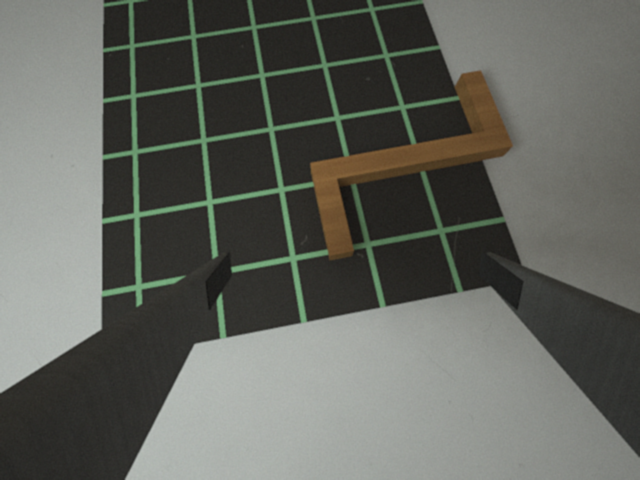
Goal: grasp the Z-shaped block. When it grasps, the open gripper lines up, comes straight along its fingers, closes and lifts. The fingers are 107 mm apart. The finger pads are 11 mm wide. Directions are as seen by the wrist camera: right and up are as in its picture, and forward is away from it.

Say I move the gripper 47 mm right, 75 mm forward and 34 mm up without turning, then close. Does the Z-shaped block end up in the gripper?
No
